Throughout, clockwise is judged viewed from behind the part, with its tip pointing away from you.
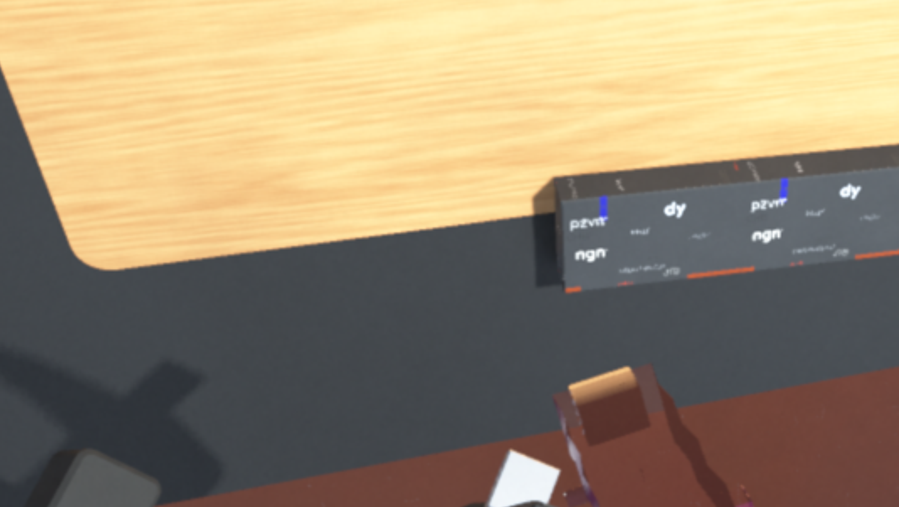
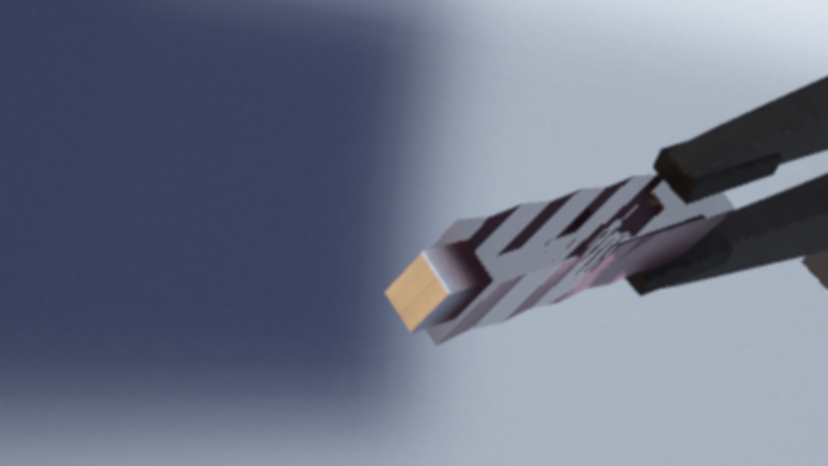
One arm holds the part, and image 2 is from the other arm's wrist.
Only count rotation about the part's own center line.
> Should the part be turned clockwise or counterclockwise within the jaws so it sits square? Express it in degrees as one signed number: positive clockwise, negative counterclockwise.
+14

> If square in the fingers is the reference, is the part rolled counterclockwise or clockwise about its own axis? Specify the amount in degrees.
counterclockwise, 14°
